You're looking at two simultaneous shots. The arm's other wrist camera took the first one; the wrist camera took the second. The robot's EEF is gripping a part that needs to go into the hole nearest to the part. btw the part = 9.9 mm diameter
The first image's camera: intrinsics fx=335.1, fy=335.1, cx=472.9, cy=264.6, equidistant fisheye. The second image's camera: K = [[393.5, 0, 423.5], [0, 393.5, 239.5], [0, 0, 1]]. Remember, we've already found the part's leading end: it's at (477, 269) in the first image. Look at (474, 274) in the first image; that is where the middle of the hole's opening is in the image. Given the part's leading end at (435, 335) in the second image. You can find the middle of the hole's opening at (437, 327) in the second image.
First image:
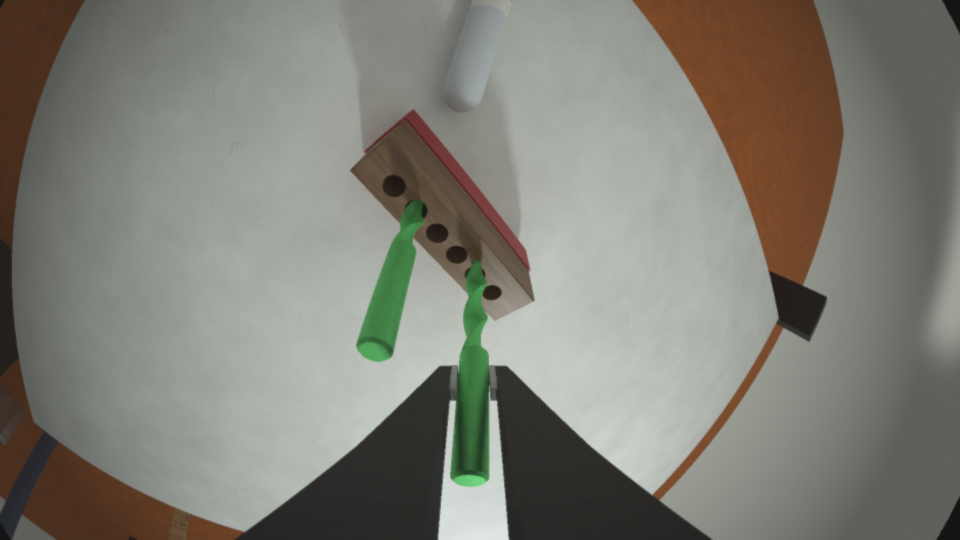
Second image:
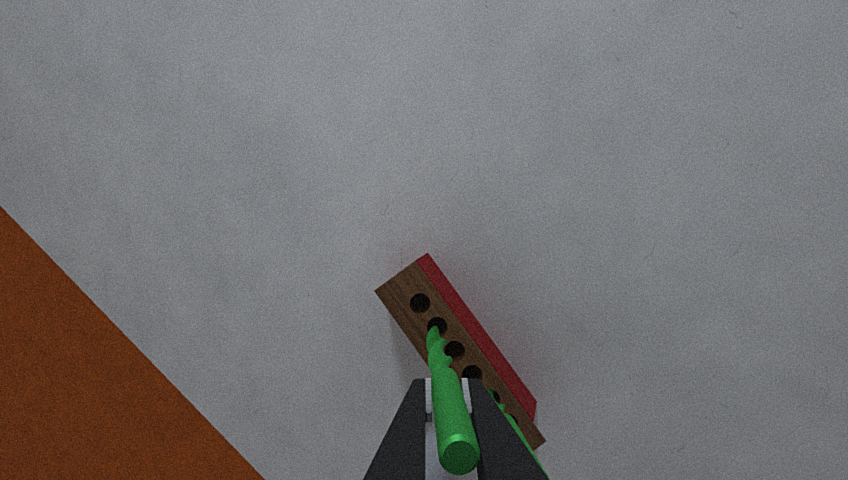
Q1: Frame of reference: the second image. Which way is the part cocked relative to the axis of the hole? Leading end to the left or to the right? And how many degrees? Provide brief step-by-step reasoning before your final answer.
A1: Leading end at (435, 335)
50 mm back along its center line: (442, 372)
If it were straight, that would be at (439, 357)
The difference has a component of 3.3 px to the right
At about 2.72 px/mm, that's 3.3 / 2.72 = 1.2 mm
Its rear end leans asin(1.2 / 50) = 1° that way, so its leading end points to the left
=> 1 degree left
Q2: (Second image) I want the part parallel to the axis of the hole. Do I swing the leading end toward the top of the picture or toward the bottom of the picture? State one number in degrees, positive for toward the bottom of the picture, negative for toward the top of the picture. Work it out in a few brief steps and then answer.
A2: Leading end at (435, 335)
50 mm back along its center line: (442, 372)
If it were straight, that would be at (439, 357)
The difference has a component of 15.2 px toward the bottom of the picture
At about 2.78 px/mm, that's 15.2 / 2.78 = 5.5 mm
Its rear end leans asin(5.5 / 50) = 6° that way, so its leading end points toward the top of the picture
=> +6
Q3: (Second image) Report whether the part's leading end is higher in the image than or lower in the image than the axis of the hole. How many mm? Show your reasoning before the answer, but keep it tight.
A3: Leading end at (435, 335), hole at (437, 327)
Gap along the axis ≈ 0.7 mm
Pushed straight in, it lands at (435, 335)
Its miss has a component of 8.0 px toward the bottom of the picture
Scale that way ≈ 2.04 px/mm
Offset = 8.0 / 2.04 = 3.9 mm
=> 3.9 mm lower
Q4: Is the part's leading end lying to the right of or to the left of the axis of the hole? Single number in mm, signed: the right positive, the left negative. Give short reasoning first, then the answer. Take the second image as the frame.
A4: Leading end at (435, 335), hole at (437, 327)
Gap along the axis ≈ 0.7 mm
Pushed straight in, it lands at (435, 335)
Its miss has a component of 2.2 px to the left
Scale that way ≈ 2.01 px/mm
Offset = 2.2 / 2.01 = 1.1 mm
=> -1.1
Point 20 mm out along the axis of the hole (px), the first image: (475, 302)
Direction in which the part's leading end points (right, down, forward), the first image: [0.03, -0.50, 0.87]
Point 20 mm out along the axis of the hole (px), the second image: (438, 333)
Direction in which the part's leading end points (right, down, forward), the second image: [-0.03, -0.03, 1.00]
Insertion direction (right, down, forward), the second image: [0.00, 0.08, 1.00]
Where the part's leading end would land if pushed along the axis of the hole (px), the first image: (477, 268)
